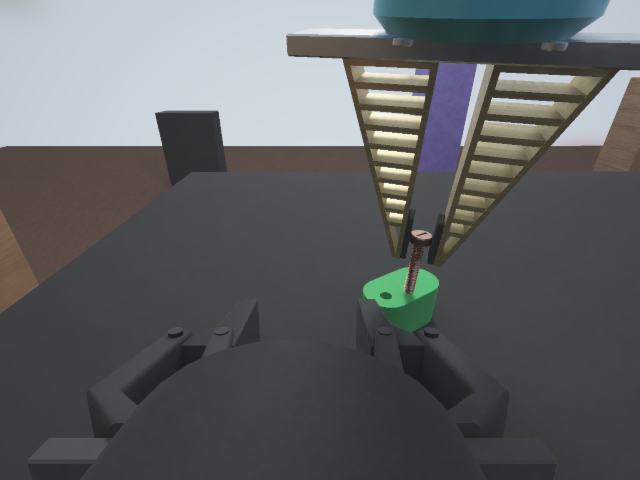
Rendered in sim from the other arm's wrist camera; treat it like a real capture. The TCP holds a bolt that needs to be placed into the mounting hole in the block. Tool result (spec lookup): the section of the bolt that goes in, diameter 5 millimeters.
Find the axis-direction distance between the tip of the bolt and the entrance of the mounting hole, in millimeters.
1 mm
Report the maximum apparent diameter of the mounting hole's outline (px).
12 px
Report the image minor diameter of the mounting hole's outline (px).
7 px
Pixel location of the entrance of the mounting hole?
(386, 295)
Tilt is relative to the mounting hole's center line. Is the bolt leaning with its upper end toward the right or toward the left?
Its upper end is leaning toward the right.
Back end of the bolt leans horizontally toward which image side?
Right
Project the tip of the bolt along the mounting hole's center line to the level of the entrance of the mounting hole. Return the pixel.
(408, 293)
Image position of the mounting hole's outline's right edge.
(392, 296)
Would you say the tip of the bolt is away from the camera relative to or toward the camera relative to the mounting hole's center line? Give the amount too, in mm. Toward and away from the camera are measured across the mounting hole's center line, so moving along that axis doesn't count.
away, 5 mm
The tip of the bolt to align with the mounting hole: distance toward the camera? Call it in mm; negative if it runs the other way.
5
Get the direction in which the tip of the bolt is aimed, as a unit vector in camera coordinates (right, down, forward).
[-0.05, 0.88, 0.48]
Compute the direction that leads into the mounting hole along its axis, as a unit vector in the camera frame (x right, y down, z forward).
[0.00, 0.89, 0.46]
